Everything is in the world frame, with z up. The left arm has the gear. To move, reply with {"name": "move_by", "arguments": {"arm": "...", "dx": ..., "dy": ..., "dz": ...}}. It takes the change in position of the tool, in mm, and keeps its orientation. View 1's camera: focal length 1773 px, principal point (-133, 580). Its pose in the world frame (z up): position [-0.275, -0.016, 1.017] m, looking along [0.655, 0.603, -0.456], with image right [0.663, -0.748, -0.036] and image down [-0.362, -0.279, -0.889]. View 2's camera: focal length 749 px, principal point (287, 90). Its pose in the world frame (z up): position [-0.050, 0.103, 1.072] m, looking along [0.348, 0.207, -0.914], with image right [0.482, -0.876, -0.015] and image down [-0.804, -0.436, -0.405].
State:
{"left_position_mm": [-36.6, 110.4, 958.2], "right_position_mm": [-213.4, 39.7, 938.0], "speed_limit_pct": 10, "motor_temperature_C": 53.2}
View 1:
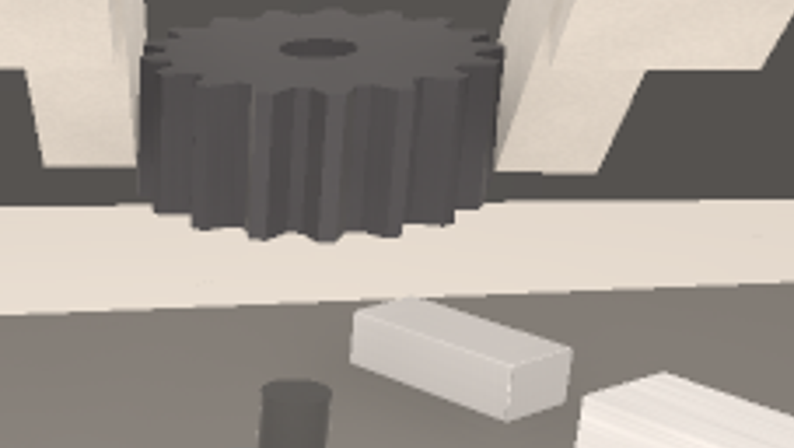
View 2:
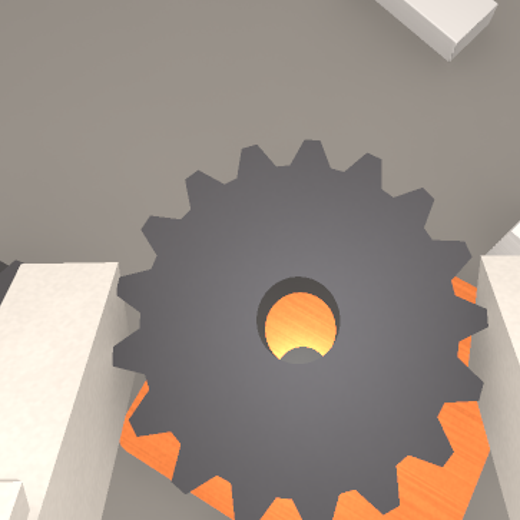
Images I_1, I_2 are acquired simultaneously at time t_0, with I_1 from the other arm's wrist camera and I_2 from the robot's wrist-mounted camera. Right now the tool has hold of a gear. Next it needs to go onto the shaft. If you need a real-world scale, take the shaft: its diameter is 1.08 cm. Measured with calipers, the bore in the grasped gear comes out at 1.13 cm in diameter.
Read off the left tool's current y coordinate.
110.4 mm
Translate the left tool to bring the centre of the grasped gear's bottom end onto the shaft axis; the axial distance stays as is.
{"name": "move_by", "arguments": {"arm": "left", "dx": -4.6, "dy": -3.0, "dz": 0.0}}
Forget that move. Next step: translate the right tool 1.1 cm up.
{"name": "move_by", "arguments": {"arm": "right", "dx": 0.0, "dy": 0.0, "dz": 11.0}}
